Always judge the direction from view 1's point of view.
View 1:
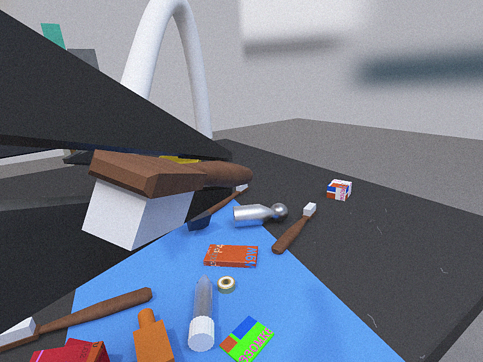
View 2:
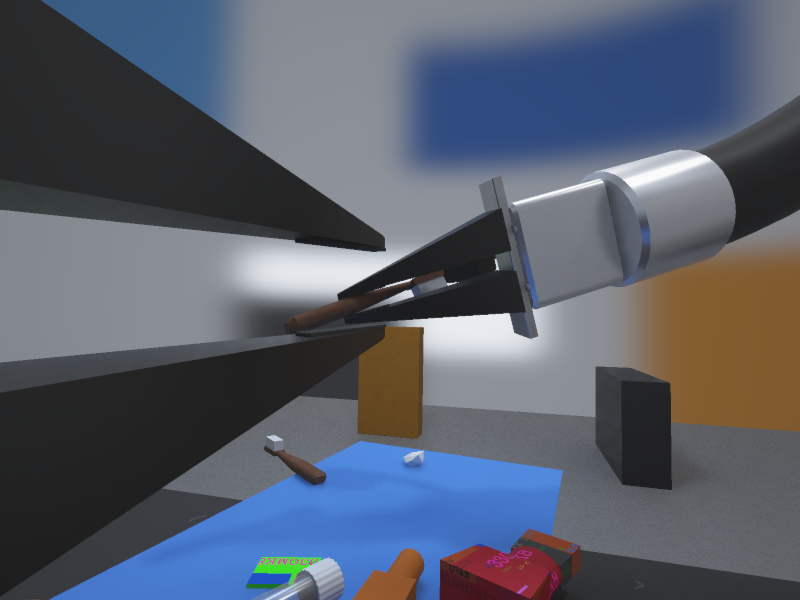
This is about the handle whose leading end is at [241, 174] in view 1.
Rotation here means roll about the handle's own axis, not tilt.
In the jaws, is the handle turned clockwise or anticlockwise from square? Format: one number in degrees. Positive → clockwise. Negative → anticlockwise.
+19
